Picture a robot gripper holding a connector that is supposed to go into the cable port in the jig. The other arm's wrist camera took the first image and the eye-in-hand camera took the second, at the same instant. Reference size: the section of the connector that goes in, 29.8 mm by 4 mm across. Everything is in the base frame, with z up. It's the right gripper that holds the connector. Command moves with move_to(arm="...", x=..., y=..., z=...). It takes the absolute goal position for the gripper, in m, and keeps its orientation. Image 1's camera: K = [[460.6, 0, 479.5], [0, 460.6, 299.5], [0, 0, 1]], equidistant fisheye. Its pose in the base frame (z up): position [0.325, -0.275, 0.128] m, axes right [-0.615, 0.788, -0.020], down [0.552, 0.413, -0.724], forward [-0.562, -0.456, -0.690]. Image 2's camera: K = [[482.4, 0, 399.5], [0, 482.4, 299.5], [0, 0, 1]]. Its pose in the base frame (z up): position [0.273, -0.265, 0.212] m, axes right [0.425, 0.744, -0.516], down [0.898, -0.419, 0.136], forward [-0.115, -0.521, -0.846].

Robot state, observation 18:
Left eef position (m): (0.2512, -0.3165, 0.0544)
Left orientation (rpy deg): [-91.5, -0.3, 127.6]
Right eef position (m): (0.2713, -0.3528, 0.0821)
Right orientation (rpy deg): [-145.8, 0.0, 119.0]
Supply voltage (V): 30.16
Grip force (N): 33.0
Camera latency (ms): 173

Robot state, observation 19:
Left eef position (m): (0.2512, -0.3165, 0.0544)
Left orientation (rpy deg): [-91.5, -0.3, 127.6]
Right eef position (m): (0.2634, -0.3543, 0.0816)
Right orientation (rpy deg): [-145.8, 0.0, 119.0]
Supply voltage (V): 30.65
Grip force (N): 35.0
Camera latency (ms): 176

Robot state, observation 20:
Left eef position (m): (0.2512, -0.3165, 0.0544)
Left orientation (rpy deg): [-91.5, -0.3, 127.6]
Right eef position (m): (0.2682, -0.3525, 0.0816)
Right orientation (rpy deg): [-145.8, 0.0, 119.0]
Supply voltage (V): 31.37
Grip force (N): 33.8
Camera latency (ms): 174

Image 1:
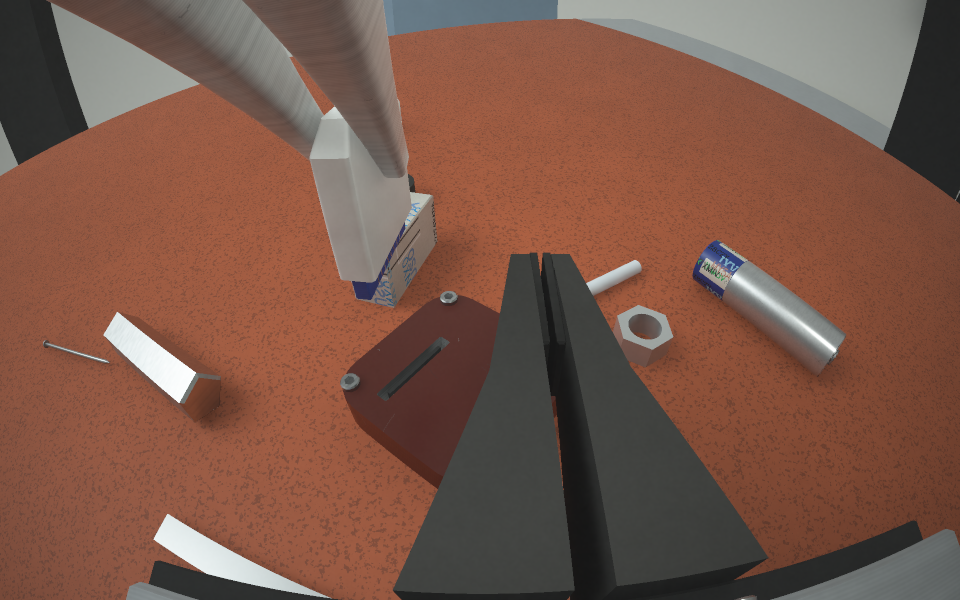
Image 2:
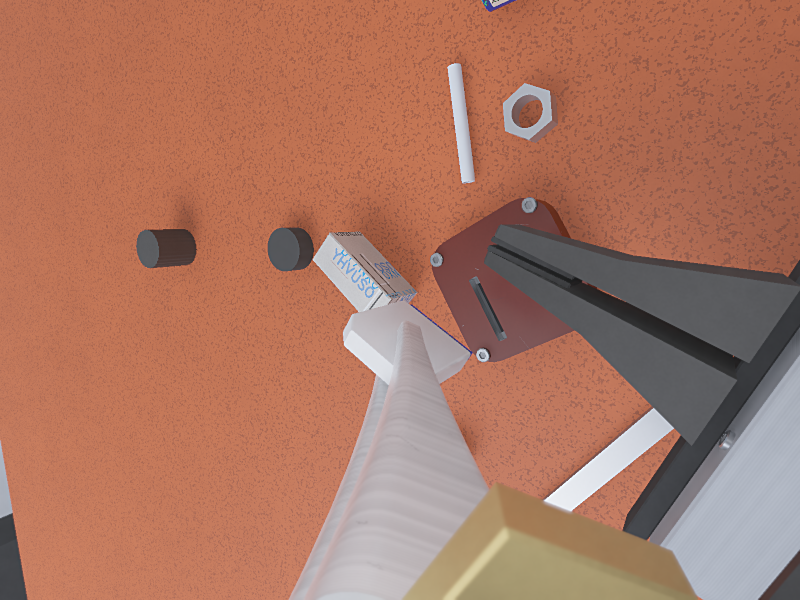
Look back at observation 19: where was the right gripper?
(0.2634, -0.3543, 0.0816)

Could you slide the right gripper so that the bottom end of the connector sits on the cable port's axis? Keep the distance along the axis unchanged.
move_to(arm="right", x=0.2676, y=-0.3487, z=0.0816)
